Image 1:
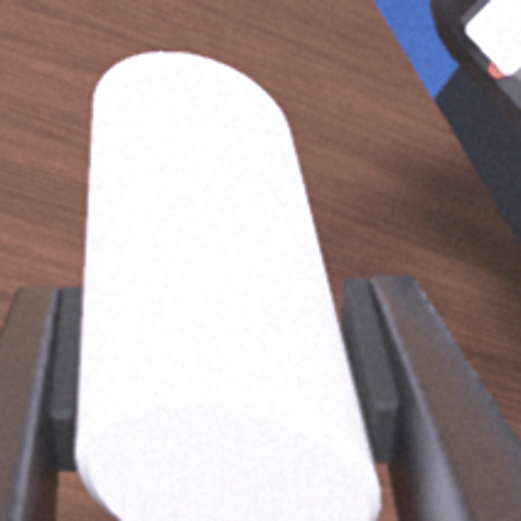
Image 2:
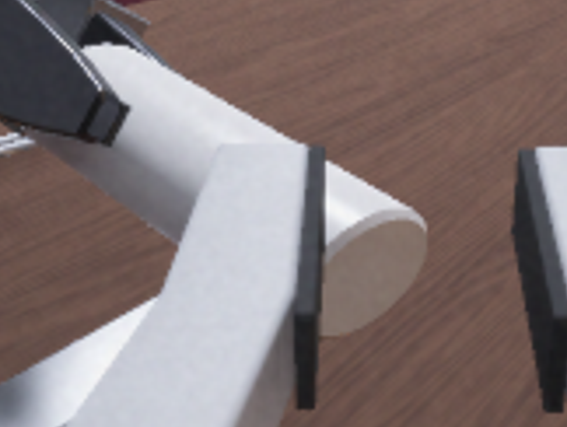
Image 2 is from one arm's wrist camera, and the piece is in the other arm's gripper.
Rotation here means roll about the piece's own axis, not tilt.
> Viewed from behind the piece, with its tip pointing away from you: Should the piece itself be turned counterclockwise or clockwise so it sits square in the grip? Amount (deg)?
Counterclockwise, 30 degrees
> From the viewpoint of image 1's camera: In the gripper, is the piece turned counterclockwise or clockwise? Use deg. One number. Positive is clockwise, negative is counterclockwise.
30
